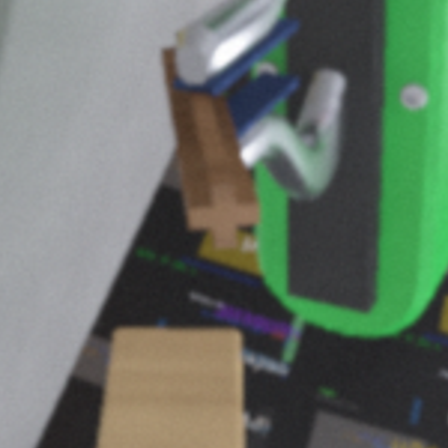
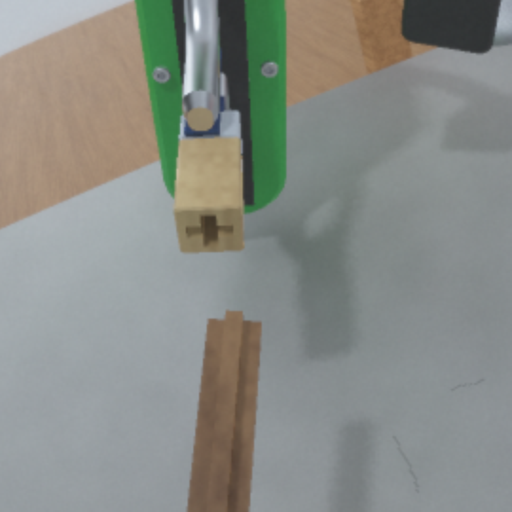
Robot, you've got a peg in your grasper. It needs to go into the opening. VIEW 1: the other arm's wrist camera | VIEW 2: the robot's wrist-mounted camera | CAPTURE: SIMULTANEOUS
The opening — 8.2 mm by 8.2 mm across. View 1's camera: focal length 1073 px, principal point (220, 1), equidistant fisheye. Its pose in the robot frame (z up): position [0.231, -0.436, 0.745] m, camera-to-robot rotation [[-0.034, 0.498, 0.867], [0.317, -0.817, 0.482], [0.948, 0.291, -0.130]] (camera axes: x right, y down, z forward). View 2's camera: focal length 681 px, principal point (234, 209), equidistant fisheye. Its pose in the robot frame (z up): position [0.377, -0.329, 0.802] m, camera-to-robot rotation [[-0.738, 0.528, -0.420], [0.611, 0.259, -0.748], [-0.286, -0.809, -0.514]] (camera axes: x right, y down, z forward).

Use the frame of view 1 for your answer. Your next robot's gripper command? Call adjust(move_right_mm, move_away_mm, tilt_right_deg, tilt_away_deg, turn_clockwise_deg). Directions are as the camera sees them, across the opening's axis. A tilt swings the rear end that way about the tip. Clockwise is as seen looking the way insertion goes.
adjust(-4.3, 4.6, 6, -5, -2)
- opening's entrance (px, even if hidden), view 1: (178, 375)
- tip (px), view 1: (224, 216)
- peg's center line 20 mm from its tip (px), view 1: (208, 151)
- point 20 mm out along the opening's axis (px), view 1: (184, 264)
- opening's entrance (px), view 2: (209, 231)
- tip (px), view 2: (234, 324)
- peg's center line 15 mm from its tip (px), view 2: (226, 419)
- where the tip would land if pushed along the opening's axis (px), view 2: (233, 212)
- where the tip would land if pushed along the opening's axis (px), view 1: (225, 338)
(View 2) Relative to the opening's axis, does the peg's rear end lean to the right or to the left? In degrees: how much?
5 degrees left
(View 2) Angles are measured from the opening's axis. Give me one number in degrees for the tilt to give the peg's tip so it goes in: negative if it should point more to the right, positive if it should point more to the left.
+5°
